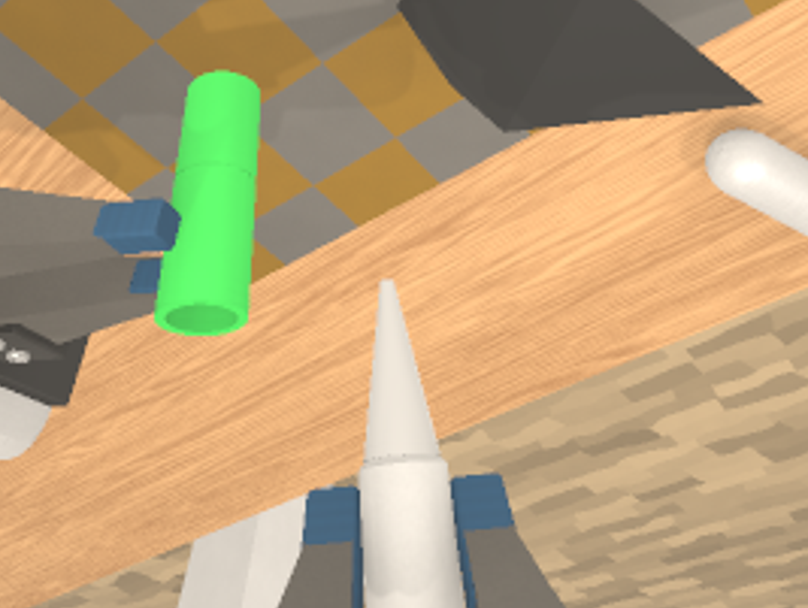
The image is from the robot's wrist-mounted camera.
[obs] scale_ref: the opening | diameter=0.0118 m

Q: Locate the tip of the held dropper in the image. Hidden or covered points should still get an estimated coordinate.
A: (386,281)

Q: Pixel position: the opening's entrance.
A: (201,318)

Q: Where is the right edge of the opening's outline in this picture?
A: (237,317)

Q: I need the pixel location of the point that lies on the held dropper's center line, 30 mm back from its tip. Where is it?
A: (406,503)

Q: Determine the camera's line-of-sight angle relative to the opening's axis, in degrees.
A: 68°

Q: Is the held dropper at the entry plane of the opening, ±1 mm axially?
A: Yes

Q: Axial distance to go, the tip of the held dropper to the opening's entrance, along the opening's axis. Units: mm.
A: 0.3 mm

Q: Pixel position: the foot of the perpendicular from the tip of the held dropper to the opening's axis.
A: (201,320)

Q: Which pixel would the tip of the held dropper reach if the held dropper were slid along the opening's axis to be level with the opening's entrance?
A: (386,279)

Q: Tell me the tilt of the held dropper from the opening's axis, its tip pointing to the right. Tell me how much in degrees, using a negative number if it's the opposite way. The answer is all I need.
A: -1

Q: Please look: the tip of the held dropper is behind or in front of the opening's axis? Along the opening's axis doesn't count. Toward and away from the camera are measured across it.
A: In front

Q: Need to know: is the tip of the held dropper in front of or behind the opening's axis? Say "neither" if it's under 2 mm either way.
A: In front

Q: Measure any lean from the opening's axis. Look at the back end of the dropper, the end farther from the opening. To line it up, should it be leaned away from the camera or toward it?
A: Toward it

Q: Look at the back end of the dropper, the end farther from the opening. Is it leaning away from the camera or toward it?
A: Away
